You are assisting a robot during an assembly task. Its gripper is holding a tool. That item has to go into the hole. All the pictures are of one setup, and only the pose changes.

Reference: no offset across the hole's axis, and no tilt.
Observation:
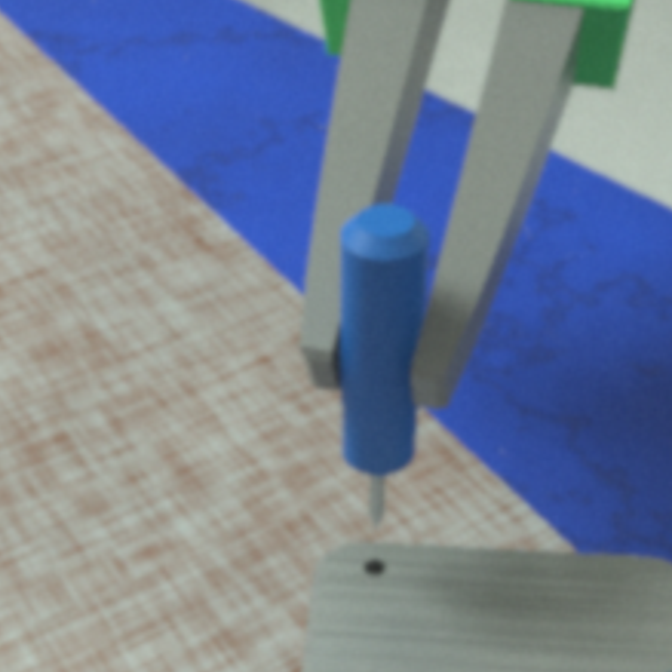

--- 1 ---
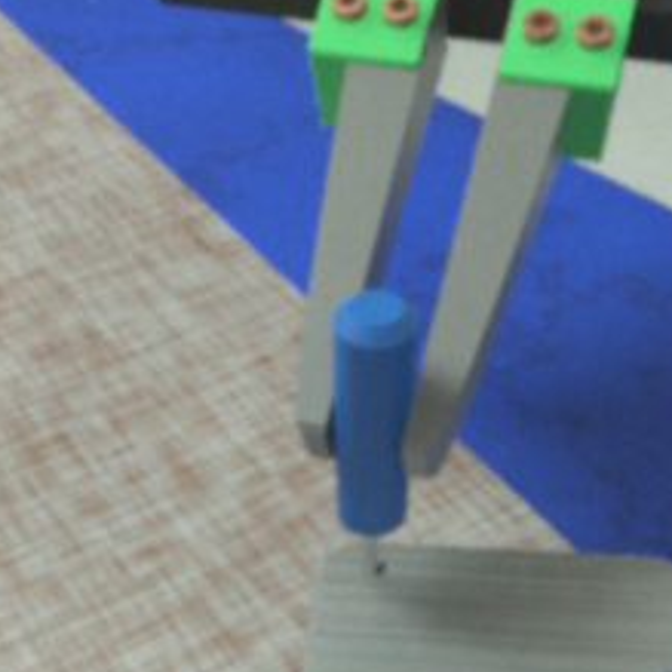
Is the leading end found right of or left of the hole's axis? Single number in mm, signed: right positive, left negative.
-0.7

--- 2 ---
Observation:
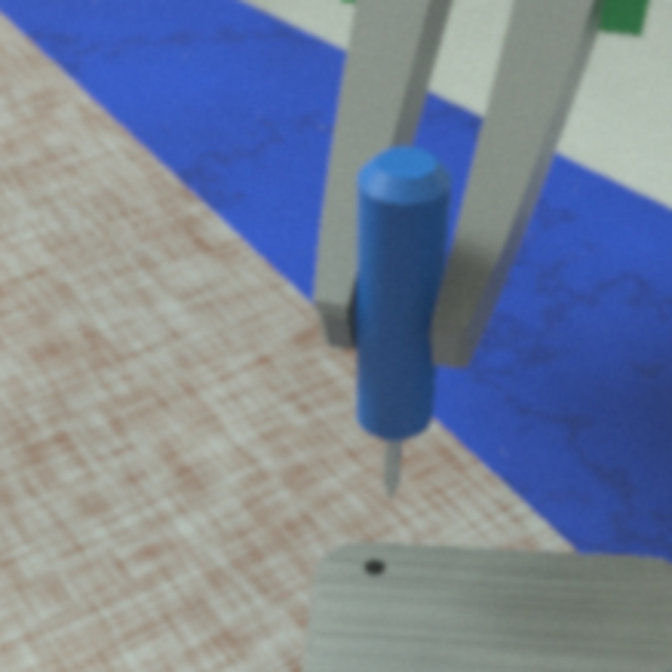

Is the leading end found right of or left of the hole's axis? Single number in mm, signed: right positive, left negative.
2.2

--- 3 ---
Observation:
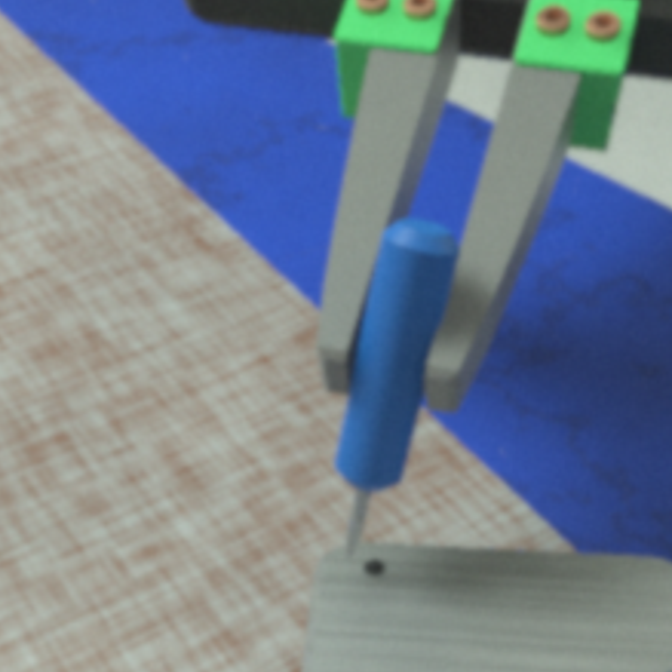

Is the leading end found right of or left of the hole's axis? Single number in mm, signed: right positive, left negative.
-4.8

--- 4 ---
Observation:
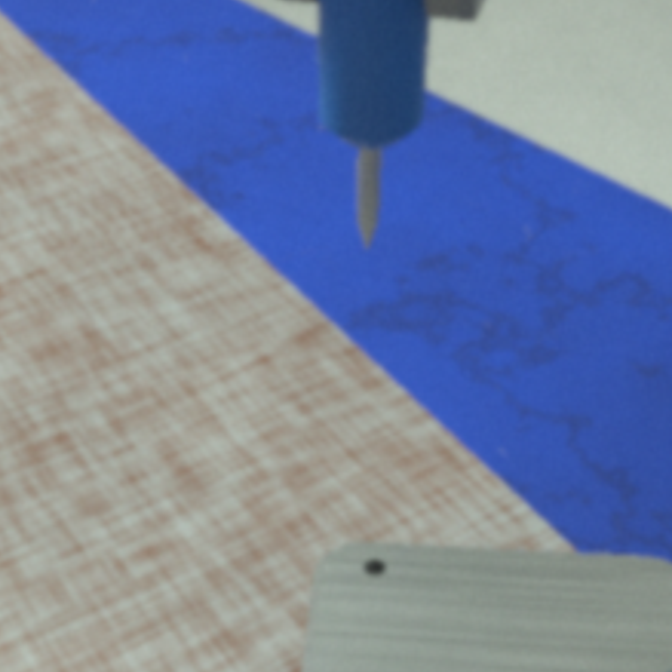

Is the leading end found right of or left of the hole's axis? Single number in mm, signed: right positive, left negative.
-2.1

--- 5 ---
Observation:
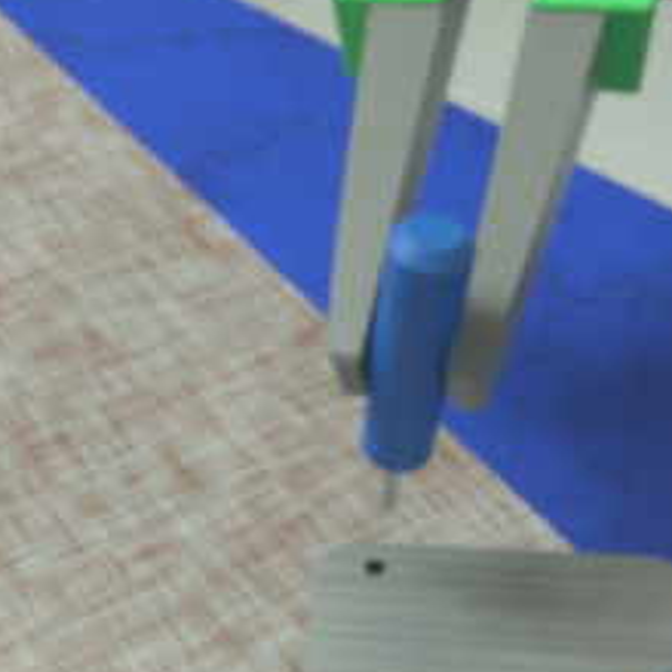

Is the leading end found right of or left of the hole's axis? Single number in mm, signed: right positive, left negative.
1.3

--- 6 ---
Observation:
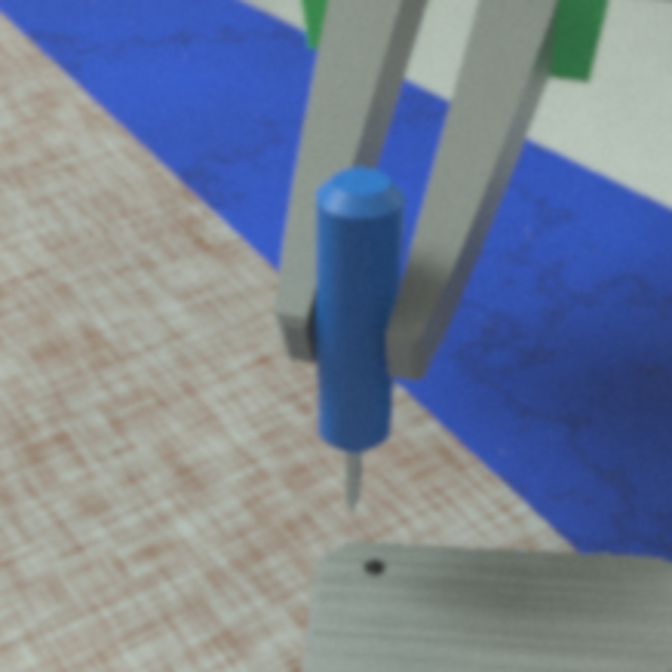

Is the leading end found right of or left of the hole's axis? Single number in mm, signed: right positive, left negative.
-4.0

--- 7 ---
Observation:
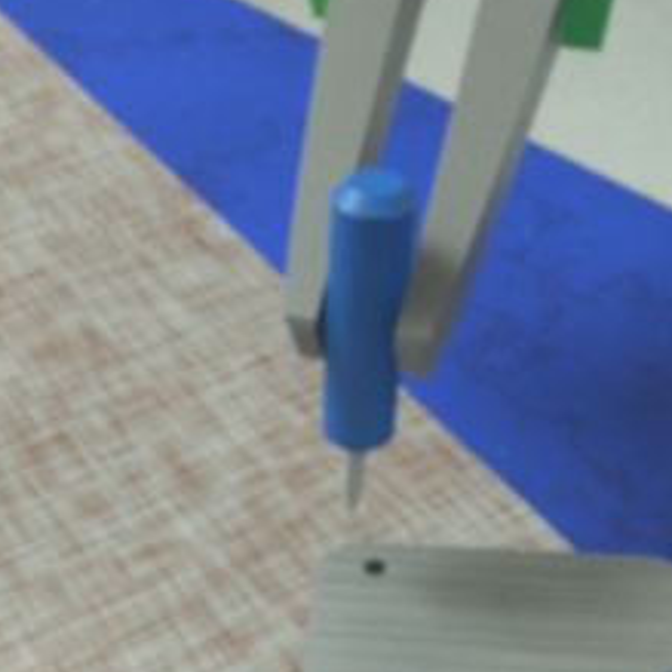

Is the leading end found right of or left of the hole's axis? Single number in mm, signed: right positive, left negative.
-4.0
